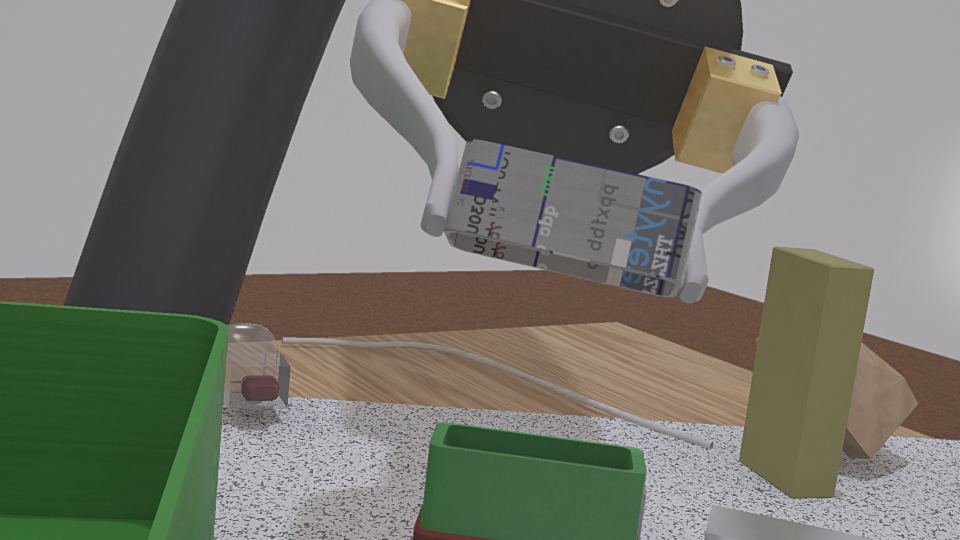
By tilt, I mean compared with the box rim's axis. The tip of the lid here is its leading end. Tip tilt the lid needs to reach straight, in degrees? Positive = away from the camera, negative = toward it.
+20°
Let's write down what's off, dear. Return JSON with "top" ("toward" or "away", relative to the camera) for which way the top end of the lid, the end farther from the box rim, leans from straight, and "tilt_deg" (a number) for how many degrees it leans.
{"top": "away", "tilt_deg": 20}
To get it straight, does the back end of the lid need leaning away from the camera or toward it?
Toward the camera
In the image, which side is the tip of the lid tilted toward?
Left
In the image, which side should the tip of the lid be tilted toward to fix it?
Right
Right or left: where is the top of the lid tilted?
right
